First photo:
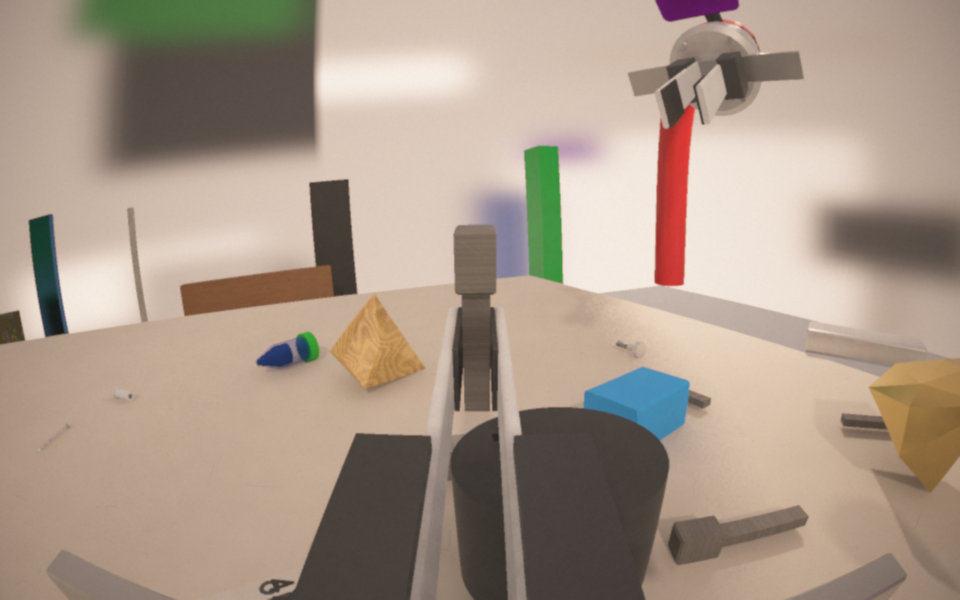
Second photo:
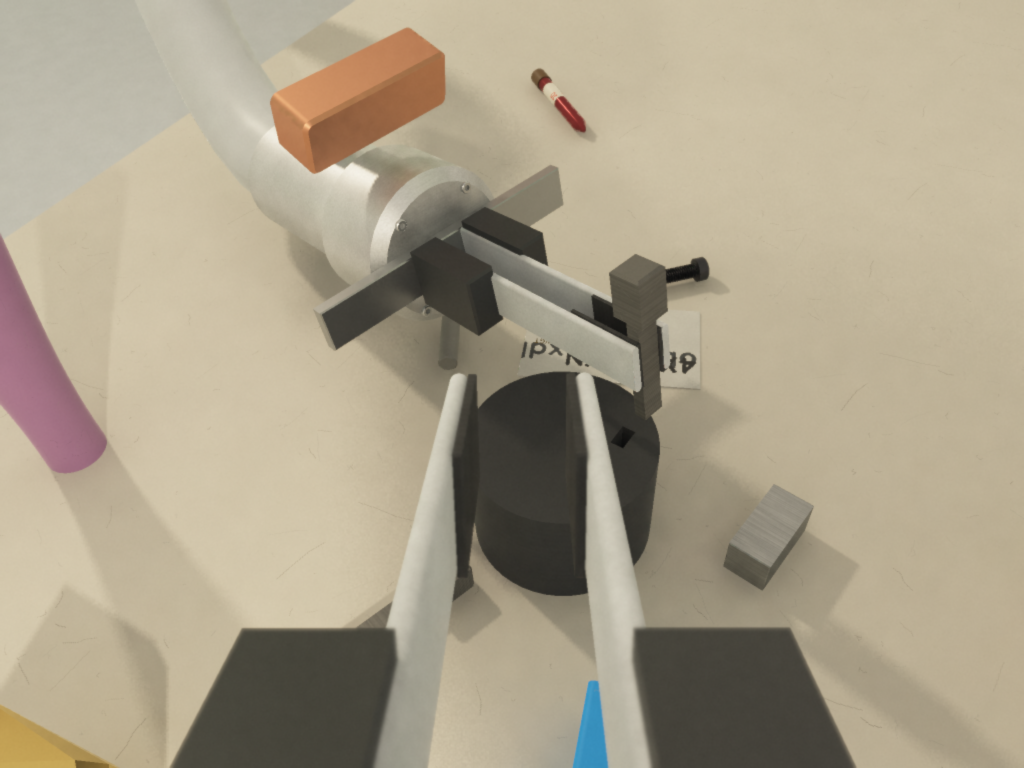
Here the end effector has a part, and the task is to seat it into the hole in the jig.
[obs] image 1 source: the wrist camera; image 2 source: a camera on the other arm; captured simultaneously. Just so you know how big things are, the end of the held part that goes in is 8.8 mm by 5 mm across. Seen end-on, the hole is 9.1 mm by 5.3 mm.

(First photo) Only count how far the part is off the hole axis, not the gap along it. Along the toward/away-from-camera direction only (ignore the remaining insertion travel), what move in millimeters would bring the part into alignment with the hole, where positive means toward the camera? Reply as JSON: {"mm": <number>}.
{"mm": 3.2}

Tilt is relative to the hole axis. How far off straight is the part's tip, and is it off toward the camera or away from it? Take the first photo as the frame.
8°, away from the camera

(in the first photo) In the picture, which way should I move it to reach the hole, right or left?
right

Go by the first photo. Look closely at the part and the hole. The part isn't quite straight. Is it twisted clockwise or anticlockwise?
clockwise

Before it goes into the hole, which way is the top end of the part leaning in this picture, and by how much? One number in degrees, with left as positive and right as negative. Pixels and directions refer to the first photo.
-2°
